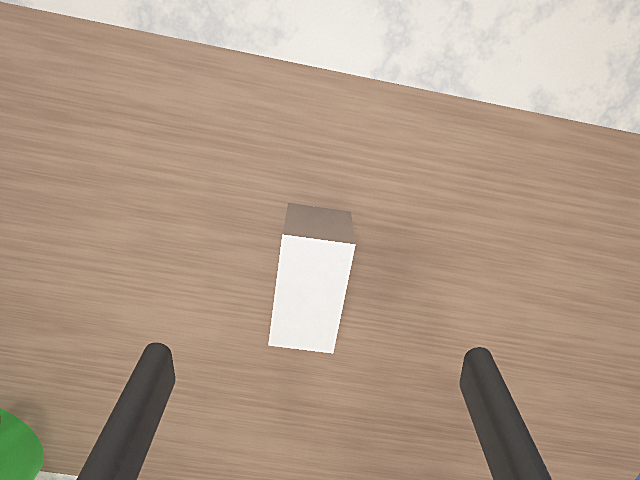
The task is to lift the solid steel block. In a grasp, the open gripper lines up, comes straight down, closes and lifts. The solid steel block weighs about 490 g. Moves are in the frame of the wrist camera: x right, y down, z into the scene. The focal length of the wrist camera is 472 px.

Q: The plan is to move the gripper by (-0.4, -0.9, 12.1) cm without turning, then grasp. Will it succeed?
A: Yes.

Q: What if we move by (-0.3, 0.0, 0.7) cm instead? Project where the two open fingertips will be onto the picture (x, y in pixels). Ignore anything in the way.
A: (170, 357) and (440, 361)

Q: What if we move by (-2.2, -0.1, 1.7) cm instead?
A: (115, 344) and (366, 347)

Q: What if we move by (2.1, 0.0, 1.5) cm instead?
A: (267, 350) and (521, 354)

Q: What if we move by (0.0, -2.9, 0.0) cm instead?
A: (174, 245) and (461, 250)
